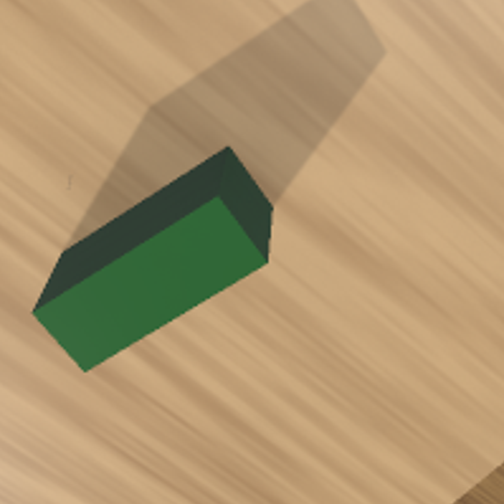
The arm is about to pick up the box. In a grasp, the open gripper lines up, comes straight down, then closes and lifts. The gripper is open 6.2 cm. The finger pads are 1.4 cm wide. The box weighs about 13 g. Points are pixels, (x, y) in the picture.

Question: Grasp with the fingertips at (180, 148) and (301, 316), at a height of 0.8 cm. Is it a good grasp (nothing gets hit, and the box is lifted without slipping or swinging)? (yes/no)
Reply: yes
